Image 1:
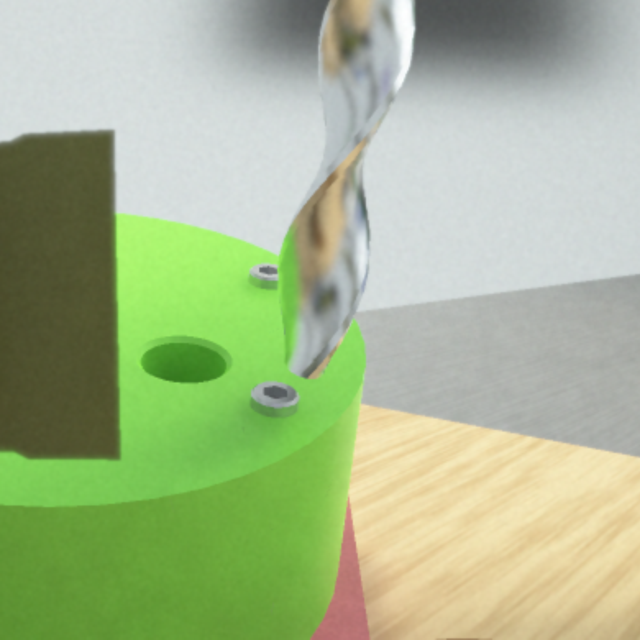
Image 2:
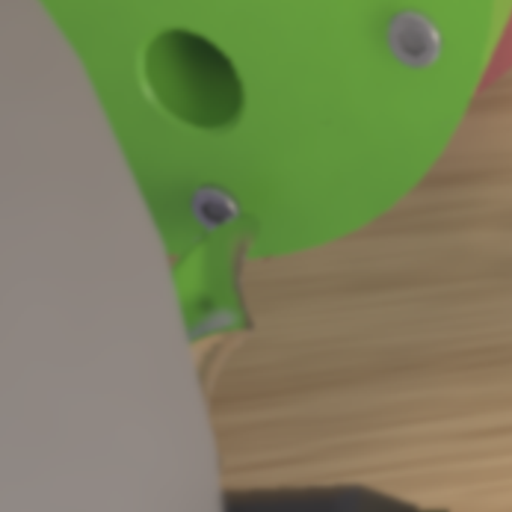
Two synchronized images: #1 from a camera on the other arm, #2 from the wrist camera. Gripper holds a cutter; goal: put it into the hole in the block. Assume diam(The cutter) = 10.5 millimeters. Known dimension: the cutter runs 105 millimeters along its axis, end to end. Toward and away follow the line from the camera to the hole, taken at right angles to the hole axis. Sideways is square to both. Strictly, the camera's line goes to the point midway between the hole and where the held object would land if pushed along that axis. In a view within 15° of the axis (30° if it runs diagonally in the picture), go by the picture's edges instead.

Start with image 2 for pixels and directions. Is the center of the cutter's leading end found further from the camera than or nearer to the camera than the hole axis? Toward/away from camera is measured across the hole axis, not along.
Further

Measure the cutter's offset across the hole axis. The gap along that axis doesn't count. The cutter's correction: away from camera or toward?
Toward the camera.

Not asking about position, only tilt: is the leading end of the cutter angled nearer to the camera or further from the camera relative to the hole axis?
Further
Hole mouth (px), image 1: (183, 358)
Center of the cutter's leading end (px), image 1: (304, 365)
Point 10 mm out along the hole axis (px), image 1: (188, 288)
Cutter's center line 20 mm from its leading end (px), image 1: (335, 201)
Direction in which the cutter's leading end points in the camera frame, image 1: [-0.15, 0.97, 0.20]
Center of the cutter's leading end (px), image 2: (227, 242)
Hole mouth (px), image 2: (191, 83)
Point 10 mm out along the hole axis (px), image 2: (157, 122)
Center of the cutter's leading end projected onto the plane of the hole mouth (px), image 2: (242, 220)
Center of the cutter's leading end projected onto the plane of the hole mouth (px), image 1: (299, 403)

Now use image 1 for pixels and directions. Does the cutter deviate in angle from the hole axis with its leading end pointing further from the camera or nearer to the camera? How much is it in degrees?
12 degrees nearer

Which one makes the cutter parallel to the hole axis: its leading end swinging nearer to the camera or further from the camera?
Further
